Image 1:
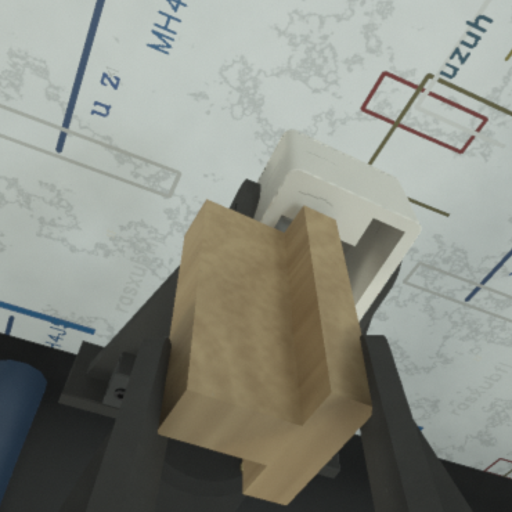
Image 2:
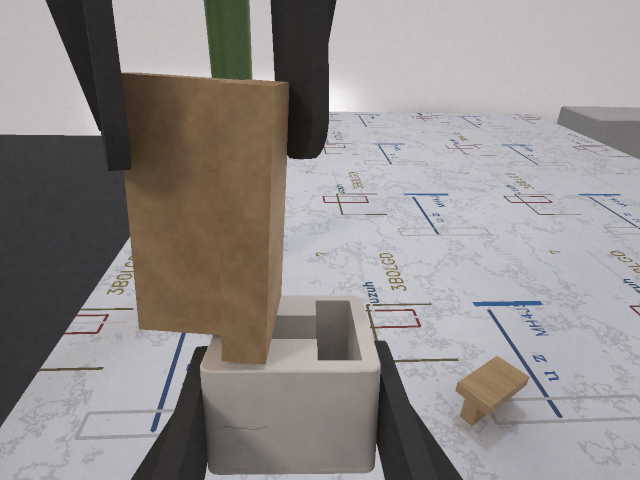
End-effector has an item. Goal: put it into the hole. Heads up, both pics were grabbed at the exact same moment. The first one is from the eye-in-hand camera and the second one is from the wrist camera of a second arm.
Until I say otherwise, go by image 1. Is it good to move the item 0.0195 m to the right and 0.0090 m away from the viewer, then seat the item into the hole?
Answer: No. Tilt the item's rear end 5.6 deg toward the viewer, pivoting on its tip. Twist it 2.7 deg anticlockwise, as seen from its rear end. Then make that move, and slide it straight in.
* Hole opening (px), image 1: (323, 256)
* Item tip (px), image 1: (251, 240)
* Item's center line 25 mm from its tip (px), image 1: (252, 305)
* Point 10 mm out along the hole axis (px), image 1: (327, 276)
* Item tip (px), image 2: (211, 320)
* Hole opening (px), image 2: (293, 326)
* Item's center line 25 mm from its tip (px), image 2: (209, 231)
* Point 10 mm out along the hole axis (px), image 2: (293, 292)
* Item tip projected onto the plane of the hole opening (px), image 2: (212, 331)
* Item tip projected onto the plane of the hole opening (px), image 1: (251, 234)
